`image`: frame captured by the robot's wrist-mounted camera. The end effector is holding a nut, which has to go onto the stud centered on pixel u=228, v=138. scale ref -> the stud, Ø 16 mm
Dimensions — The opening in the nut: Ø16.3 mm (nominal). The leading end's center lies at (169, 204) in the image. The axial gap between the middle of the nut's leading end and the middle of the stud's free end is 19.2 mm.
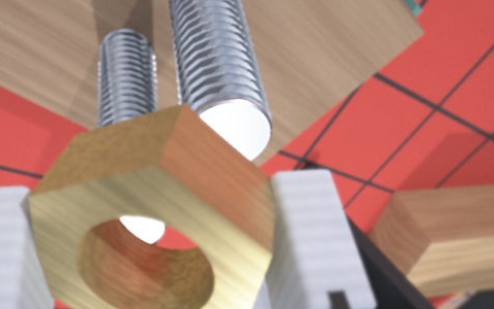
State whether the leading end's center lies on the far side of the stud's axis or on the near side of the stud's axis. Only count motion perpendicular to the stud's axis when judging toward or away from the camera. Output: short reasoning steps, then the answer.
Leading end at (169, 204), stud at (228, 138)
Gap along the axis ≈ 19.2 mm
Pushed straight on, it lands at (162, 109)
Its miss has a component of 38.2 px to the near side
Scale that way ≈ 4.69 px/mm
Offset = 38.2 / 4.69 = 8.1 mm
=> near side
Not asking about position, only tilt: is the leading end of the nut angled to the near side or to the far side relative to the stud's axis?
far side
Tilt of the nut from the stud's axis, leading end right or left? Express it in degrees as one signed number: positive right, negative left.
+13
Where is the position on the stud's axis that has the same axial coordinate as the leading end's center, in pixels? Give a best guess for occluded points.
(245, 228)
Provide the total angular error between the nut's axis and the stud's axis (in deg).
21°
